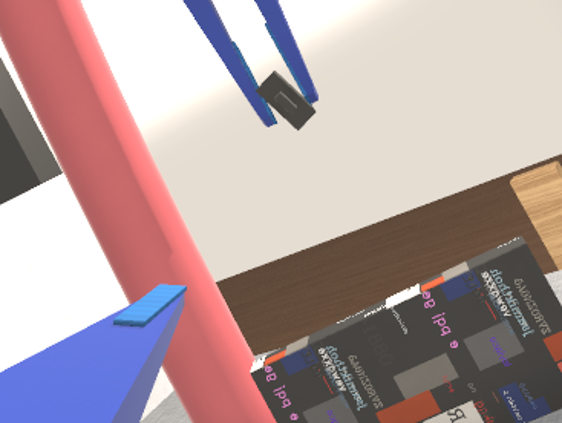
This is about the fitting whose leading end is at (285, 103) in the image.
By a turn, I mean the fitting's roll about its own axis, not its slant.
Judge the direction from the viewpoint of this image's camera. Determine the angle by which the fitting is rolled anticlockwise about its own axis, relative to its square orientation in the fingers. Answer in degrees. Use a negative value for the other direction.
18.1
